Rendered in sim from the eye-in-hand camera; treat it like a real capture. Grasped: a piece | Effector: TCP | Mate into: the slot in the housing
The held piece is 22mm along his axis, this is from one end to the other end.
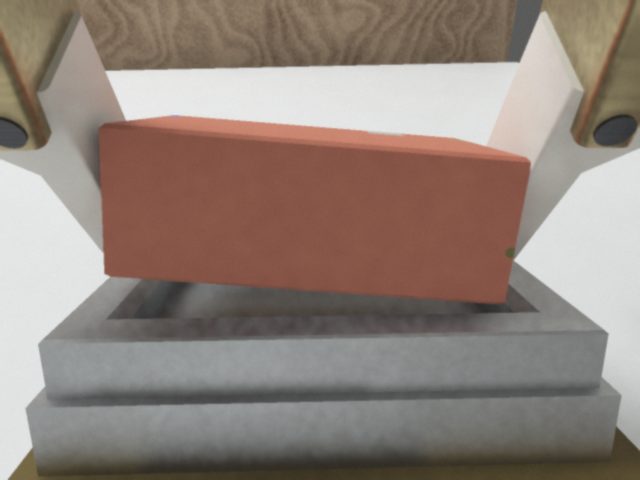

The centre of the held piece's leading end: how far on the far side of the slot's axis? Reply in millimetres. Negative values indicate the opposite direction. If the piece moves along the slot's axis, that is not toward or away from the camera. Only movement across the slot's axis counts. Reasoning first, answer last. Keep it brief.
Leading end at (307, 254), slot at (320, 268)
Gap along the axis ≈ 4.3 mm
Pushed straight in, it lands at (308, 277)
Its miss has a component of 8.6 px toward the camera
Scale that way ≈ 1.8 px/mm
Offset = 8.6 / 1.8 = 4.8 mm
So: -4.8
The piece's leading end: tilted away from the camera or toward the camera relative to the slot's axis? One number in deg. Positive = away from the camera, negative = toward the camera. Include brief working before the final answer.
If it were straight, the piece would be seen about 72° from end-on
It's seen about 72° from end-on
Its back end leans 72 - 72 = 0°
So: 0
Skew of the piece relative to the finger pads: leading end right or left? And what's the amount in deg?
Left, 5 degrees
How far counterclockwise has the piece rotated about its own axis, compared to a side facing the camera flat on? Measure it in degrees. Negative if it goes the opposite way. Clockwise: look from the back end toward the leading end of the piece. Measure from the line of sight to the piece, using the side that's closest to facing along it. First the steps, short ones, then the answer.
Across its leading end, its midline runs from (148, 243) to (464, 266)
Square to the camera, that would run from (148, 242) to (464, 267)
So it's rolled about 1° counterclockwise
So: 1
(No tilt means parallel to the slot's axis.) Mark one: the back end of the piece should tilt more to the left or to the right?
left
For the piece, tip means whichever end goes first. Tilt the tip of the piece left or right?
Right
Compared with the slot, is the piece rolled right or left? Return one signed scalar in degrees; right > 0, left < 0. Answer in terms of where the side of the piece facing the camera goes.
-1
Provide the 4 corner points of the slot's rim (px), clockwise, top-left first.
(182, 242), (450, 239), (522, 307), (123, 313)
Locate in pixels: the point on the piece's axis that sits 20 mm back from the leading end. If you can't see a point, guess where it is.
(316, 143)
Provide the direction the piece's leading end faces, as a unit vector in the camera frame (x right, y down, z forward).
[-0.08, 0.96, 0.27]
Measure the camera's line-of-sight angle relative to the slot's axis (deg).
71 degrees
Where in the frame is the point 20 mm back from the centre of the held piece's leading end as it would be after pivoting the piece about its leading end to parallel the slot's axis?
(306, 142)
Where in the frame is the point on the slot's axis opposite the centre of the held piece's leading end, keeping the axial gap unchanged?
(320, 247)
